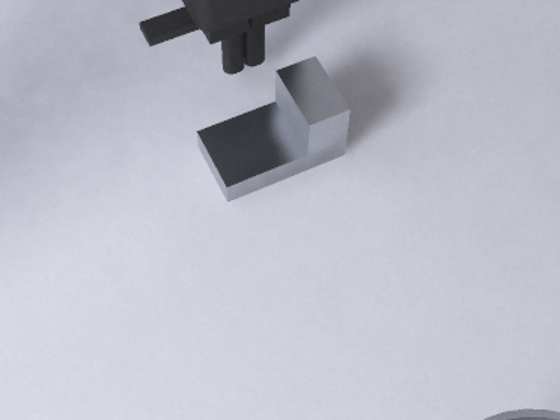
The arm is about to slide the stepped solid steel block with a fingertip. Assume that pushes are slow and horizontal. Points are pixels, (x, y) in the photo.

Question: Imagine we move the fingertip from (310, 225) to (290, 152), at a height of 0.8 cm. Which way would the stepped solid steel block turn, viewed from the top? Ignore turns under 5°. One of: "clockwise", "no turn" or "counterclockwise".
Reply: no turn
